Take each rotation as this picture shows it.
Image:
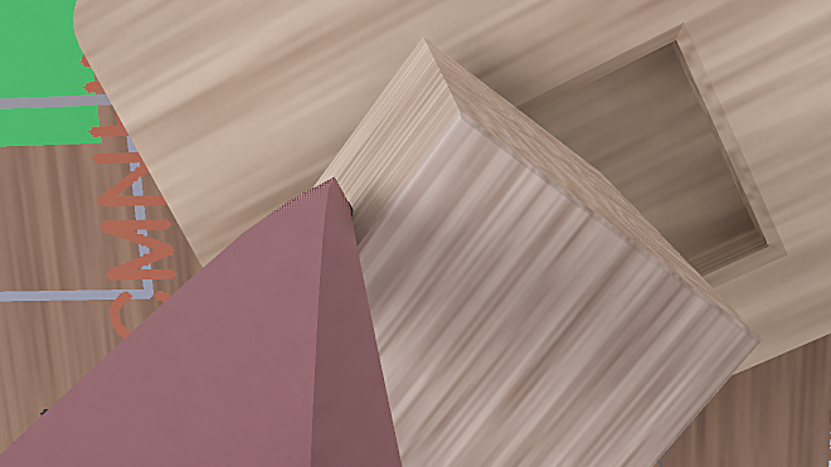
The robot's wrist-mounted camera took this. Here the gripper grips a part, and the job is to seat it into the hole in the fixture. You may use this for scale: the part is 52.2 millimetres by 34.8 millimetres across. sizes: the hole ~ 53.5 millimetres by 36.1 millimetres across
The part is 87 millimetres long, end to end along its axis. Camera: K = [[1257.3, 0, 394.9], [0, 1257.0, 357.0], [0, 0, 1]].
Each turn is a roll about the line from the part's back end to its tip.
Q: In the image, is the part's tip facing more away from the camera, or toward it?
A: Away

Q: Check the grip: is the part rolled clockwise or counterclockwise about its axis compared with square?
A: Counterclockwise

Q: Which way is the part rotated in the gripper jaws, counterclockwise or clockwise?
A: Counterclockwise
